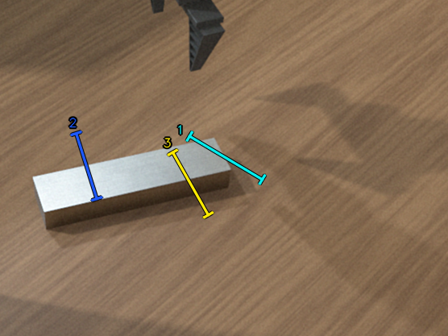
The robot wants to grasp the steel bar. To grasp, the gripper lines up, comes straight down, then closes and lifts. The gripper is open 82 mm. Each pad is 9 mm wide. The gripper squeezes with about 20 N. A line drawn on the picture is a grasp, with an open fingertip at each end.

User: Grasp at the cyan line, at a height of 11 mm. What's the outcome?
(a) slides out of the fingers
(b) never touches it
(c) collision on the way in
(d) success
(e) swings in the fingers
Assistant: a
